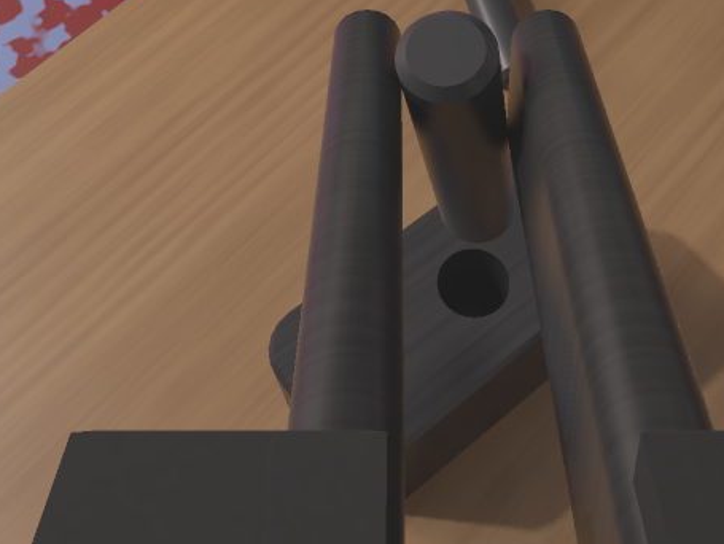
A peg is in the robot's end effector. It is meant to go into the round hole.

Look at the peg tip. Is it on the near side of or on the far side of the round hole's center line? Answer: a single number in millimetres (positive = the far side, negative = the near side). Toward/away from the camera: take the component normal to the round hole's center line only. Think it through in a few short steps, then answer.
Tip at (477, 209), round hole at (473, 282)
Gap along the axis ≈ 30.6 mm
Pushed straight in, it lands at (472, 296)
Its miss has a component of 13.6 px to the near side
Scale that way ≈ 5.95 px/mm
Offset = 13.6 / 5.95 = 2.3 mm
So: -2.3
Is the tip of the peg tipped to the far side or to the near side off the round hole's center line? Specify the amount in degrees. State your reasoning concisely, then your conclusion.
Tip at (477, 209)
30 mm back along its center line: (459, 118)
If it were straight, that would be at (485, 86)
The difference has a component of 31.4 px to the near side
At about 7.68 px/mm, that's 31.4 / 7.68 = 4.1 mm
Its tail end leans asin(4.1 / 30) = 8° that way, so its tip points to the far side
So: 8° to the far side
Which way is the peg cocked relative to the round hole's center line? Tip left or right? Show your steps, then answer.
Tip at (477, 209)
30 mm back along its center line: (459, 118)
If it were straight, that would be at (485, 86)
The difference has a component of 23.6 px left
At about 9.12 px/mm, that's 23.6 / 9.12 = 2.6 mm
Its tail end leans asin(2.6 / 30) = 5° that way, so its tip points right
So: right
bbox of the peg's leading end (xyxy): [449, 182, 506, 236]
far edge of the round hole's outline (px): (475, 248)
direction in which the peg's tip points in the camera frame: [0.14, 0.48, 0.87]
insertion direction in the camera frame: [0.04, 0.59, 0.80]
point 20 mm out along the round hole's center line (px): (476, 228)
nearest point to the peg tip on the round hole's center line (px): (478, 194)
